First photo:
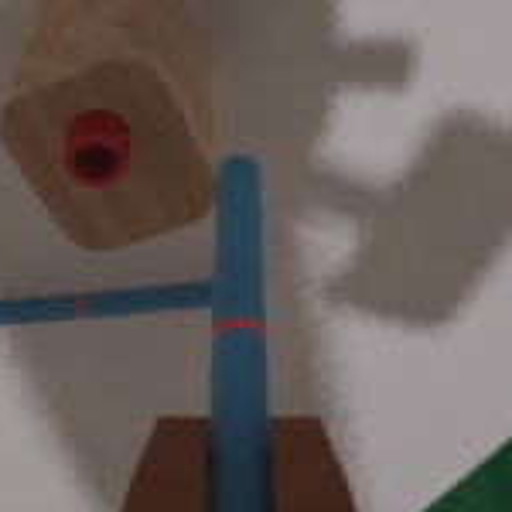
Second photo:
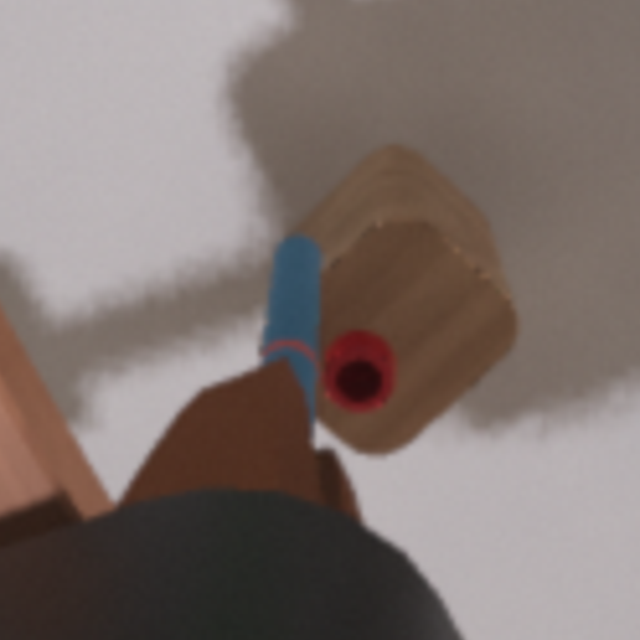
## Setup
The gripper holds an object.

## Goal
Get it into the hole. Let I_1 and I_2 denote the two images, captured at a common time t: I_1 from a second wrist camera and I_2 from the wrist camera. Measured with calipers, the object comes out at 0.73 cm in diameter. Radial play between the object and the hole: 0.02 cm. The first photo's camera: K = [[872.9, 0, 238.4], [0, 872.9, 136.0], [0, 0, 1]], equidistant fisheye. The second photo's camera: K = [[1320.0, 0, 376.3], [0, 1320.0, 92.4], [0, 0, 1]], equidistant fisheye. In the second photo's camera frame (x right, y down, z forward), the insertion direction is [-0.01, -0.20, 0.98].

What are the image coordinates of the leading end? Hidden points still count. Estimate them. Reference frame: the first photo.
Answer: (238, 168)

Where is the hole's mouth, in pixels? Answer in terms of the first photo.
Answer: (95, 162)

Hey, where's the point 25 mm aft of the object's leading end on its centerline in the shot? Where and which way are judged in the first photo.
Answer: (238, 268)

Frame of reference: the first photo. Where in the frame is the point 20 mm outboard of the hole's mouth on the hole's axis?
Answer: (85, 238)

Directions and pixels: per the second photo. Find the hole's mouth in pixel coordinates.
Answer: (359, 381)

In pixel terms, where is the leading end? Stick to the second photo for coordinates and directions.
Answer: (298, 255)

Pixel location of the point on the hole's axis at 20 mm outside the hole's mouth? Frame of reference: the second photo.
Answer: (358, 435)

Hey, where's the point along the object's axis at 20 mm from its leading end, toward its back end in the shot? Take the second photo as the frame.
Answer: (293, 307)

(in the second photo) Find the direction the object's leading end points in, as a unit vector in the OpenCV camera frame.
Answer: [-0.02, -0.25, 0.97]

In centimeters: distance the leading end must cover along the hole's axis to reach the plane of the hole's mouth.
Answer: 0.3 cm

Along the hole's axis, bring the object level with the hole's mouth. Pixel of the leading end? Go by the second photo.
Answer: (299, 249)

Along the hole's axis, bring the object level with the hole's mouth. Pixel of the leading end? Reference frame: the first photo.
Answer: (238, 159)

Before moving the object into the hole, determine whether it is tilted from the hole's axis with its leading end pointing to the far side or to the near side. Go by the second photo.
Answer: Near side

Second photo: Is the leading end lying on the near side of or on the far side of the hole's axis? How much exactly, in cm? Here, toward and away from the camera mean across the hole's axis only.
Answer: 2.2 cm to the near side
